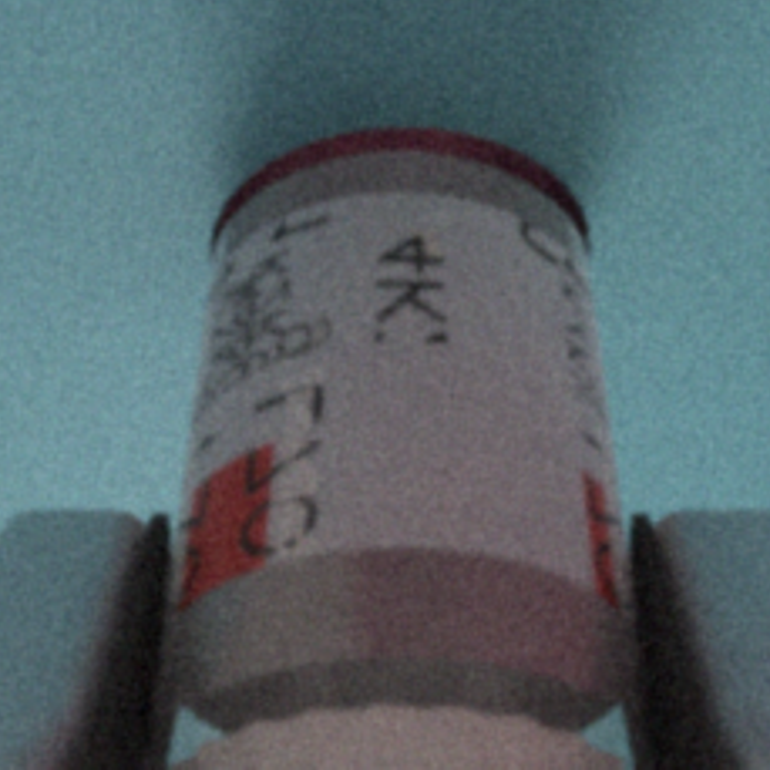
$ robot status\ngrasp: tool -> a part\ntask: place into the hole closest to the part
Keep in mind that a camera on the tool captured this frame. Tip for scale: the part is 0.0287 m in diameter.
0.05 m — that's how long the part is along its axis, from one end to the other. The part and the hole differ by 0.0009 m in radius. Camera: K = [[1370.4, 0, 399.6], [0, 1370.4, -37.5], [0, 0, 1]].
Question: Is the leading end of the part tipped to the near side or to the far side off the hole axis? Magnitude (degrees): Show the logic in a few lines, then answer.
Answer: If it were straight, the part would be seen about 52° from end-on
It's seen about 51° from end-on
Its back end leans 52 - 51 = 1° to the near side, so its leading end points to the far side
Answer: Far side, 1 degree
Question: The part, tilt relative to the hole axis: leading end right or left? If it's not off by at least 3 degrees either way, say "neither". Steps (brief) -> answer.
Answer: Leading end at (400, 261)
30 mm back along its center line: (400, 656)
If it were straight, that would be at (409, 661)
The difference has a component of 9.5 px left
At about 16.53 px/mm, that's 9.5 / 16.53 = 0.6 mm
Its back end leans asin(0.6 / 30) = 1° that way, so its leading end points right
Answer: neither
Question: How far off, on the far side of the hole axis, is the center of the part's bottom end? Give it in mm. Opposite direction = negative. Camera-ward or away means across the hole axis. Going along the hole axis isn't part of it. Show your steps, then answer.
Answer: Leading end at (400, 261), hole at (400, 257)
Gap along the axis ≈ 2.4 mm
Pushed straight in, it lands at (399, 236)
Its miss has a component of 21.4 px to the near side
Scale that way ≈ 7.97 px/mm
Offset = 21.4 / 7.97 = 2.7 mm
Answer: -2.7
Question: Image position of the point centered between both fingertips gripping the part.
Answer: (400, 610)
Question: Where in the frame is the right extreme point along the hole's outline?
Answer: (590, 253)
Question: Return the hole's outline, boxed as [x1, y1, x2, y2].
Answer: [209, 127, 590, 367]
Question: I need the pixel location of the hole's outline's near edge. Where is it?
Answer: (397, 127)
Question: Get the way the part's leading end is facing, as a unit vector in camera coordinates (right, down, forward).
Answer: [0.00, -0.63, 0.78]
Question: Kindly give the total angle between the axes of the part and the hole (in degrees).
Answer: 2 degrees
